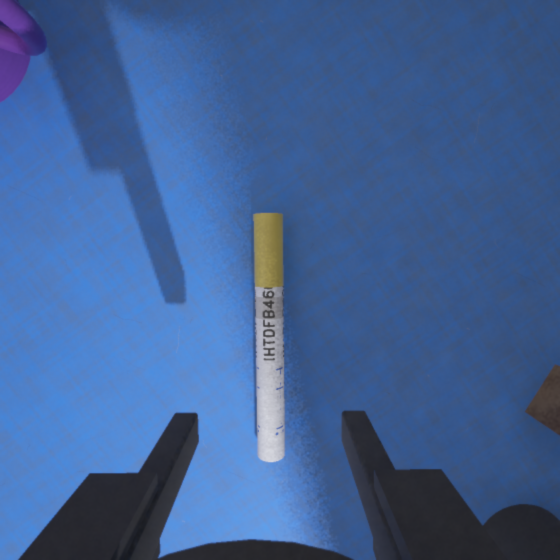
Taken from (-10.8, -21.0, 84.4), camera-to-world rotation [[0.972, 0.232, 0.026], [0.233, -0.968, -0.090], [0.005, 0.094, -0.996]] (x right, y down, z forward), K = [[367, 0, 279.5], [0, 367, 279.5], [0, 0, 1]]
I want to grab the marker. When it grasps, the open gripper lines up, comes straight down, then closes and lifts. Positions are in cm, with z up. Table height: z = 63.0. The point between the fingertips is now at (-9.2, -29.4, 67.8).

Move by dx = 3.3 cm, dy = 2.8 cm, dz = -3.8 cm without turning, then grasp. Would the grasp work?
No
